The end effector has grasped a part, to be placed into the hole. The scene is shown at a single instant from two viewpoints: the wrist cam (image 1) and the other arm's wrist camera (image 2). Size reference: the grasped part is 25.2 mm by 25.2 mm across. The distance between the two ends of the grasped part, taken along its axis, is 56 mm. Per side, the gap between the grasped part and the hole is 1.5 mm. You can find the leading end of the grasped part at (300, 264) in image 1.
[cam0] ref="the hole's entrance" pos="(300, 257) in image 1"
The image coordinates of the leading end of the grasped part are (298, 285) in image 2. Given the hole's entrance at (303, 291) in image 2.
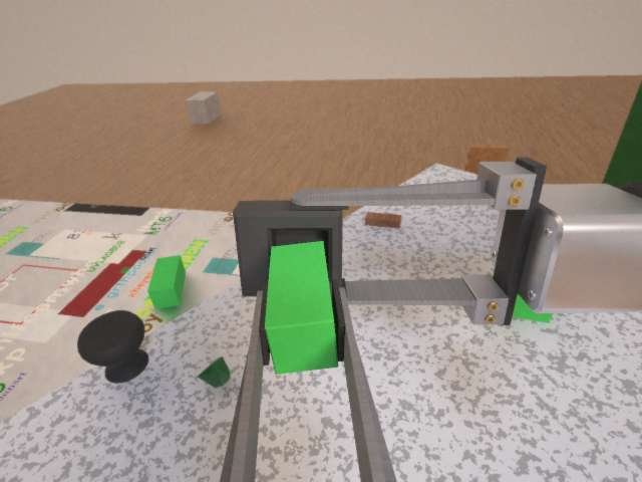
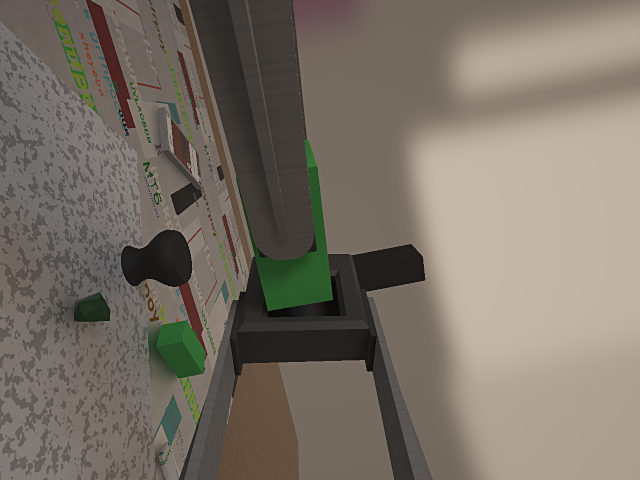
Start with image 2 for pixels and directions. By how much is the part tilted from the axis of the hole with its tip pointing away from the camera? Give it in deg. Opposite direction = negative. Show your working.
If it were straight, the part would be seen about 55° from end-on
It's seen about 51° from end-on
Its rear end leans 55 - 51 = 4° towards the camera, so its tip points away from the camera
Answer: 4
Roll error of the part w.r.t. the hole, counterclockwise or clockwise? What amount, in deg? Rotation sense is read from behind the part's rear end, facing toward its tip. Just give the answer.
Counterclockwise, 5°
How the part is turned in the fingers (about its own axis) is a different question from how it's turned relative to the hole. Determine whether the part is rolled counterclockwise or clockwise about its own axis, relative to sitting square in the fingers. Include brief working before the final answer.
Across its tip, its midline runs from (269, 290) to (326, 281)
Square in the fingers, that would run from (269, 288) to (326, 282)
So it's rolled about 5° counterclockwise
Answer: Counterclockwise
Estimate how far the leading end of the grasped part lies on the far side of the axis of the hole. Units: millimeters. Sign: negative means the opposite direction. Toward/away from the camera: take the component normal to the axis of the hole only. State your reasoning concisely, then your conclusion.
Image 2: tip at (298, 285), hole at (303, 291)
Image 1: tip at (300, 264), hole at (300, 257)
Let g be the gap along the axis, d the offset away from image 2's camera, and s the offset to the right in image 2
s ≈ -2.3 mm
In image 2 it looks 2.4 mm out along the axis: 0.81 g + 0.59 d + 0.01 s = 2.4
In image 1 it looks 0.4 mm across the axis (right is positive): -0.99 d - 0.17 s = 0.4
Solving: g = 3.0 mm, d = 0.0 mm
Answer: 0.0
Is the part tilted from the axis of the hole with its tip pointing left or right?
Right
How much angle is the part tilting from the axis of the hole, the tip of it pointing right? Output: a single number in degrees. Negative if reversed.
7
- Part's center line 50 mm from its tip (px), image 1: (302, 337)
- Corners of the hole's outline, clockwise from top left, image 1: (270, 232), (328, 231), (328, 281), (274, 281)
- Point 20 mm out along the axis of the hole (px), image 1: (297, 277)
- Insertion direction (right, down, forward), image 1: [0.02, -0.41, 0.91]
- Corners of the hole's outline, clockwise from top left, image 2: (271, 273), (334, 272), (340, 312), (267, 314)
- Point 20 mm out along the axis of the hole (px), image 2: (303, 249)
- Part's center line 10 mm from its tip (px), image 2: (294, 266)
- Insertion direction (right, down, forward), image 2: [-0.01, 0.88, 0.47]
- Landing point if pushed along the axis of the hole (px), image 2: (298, 291)
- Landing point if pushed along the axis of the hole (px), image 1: (300, 261)
